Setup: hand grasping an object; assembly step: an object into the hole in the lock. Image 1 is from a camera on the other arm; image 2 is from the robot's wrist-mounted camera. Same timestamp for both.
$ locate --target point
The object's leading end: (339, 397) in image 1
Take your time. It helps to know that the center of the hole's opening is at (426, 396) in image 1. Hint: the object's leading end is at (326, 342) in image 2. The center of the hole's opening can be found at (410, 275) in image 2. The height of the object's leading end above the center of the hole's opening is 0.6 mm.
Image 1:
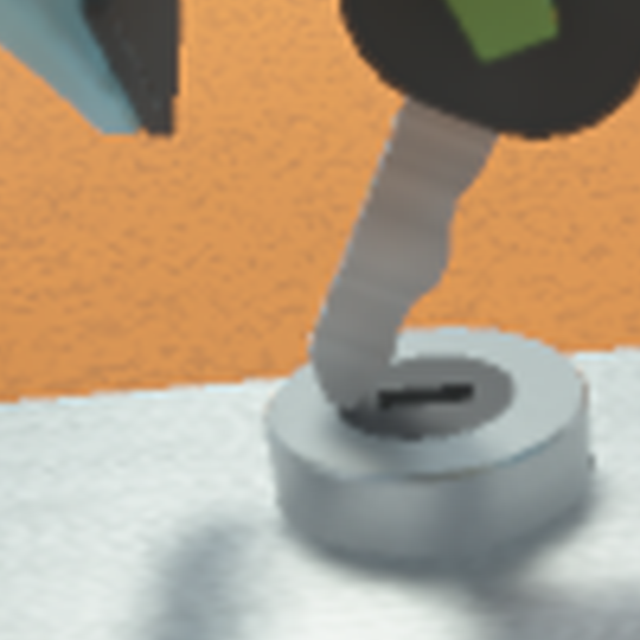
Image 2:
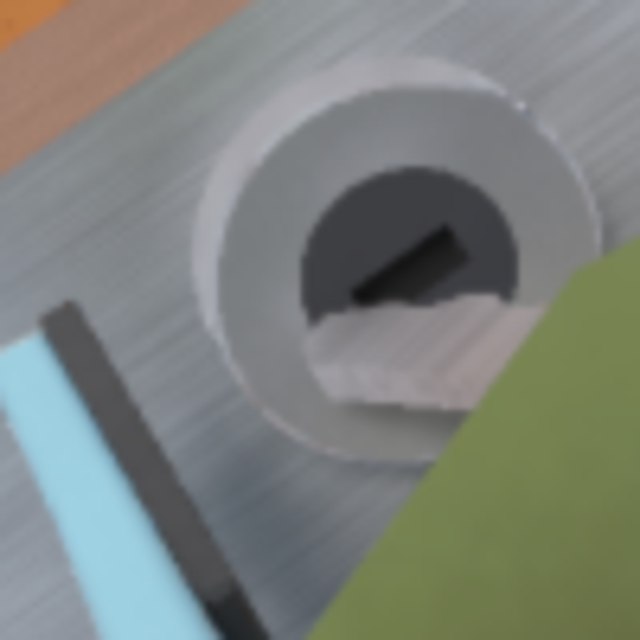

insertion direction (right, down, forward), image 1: [0.04, 0.84, 0.55]

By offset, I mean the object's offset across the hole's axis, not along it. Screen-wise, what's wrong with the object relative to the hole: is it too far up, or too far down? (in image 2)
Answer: It's too far down on the screen.

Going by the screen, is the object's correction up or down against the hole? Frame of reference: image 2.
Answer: The correction is up on the screen.
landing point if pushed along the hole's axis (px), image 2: (324, 339)
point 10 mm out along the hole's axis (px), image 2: (450, 326)
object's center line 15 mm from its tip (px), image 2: (488, 351)
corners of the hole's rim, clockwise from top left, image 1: (378, 391), (473, 383), (475, 401), (378, 409)
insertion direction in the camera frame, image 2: [-0.25, -0.24, 0.94]
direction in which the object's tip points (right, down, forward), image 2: [-0.61, 0.01, 0.79]

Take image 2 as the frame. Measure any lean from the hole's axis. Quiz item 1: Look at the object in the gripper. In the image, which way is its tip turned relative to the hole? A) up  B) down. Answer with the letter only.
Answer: B

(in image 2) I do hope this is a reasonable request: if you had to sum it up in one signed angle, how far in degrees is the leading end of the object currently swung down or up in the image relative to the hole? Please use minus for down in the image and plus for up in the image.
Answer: -11.8°

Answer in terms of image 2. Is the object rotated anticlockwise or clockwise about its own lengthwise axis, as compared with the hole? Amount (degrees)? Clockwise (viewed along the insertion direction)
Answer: clockwise, 1.6 degrees
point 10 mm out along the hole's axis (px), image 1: (411, 260)

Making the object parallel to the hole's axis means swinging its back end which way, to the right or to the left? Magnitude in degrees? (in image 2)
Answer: left, 23.2 degrees

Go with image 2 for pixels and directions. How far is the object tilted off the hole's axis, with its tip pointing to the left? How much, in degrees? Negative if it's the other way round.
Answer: 23.2
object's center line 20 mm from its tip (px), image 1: (444, 136)
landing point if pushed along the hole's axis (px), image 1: (340, 405)

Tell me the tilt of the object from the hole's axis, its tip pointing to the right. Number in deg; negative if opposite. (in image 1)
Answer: -26.0
